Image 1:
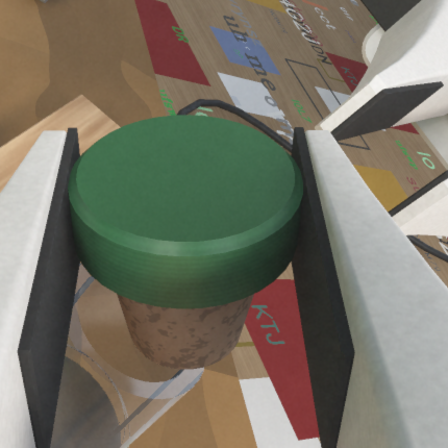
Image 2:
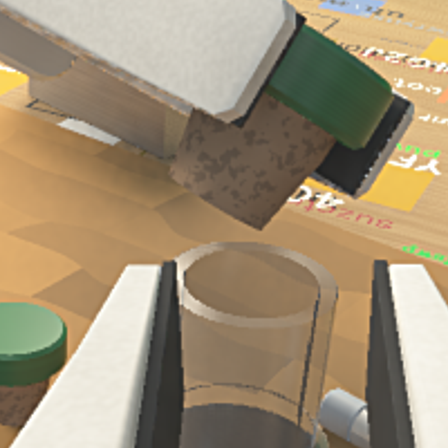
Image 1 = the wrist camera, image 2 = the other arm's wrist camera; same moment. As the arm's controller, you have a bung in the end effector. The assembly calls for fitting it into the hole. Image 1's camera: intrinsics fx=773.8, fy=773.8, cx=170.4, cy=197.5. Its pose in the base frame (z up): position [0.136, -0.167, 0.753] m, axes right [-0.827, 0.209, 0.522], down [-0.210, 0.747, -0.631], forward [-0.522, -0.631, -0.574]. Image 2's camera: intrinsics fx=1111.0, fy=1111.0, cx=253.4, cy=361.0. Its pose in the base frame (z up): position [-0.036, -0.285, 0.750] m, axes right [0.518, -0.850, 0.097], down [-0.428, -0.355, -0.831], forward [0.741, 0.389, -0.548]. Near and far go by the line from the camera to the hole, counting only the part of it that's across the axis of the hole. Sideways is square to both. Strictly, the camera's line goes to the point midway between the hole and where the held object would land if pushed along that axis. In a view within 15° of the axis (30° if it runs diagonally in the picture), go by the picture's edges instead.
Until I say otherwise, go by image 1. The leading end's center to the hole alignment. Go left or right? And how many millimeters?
5.0 mm left

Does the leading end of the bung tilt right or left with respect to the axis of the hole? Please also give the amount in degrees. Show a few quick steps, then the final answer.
Leading end at (185, 326)
20 mm back along its center line: (185, 202)
If it were straight, that would be at (279, 231)
The difference has a component of 87.7 px left
At about 8.88 px/mm, that's 87.7 / 8.88 = 9.9 mm
Its rear end leans asin(9.9 / 20) = 30° that way, so its leading end points right
=> 30 deg right

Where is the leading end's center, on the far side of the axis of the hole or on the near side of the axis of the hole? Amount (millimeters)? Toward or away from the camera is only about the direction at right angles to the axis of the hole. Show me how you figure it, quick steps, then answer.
Image 1: leading end at (185, 326), hole at (136, 322)
Image 2: leading end at (215, 202), hole at (251, 282)
Let g be the gap along the axis, d the offset away from image 1's camera, and s the offset to the right in image 1
s ≈ 5.0 mm
In image 1 it looks 3.9 mm out along the axis: 0.72 g + 0.69 d - 0.02 s = 3.9
In image 2 it looks 9.9 mm out along the axis: 0.87 g - 0.47 d - 0.13 s = 9.9
Solving: g = 9.8 mm, d = -4.4 mm
=> 4.4 mm to the near side
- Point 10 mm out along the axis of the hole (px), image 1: (174, 282)
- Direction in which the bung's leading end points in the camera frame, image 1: [0.01, 0.80, 0.60]
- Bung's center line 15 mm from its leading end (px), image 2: (274, 102)
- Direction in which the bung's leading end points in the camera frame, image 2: [-0.52, 0.84, 0.18]
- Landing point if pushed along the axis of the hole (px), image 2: (209, 266)
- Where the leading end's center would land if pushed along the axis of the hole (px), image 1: (147, 364)
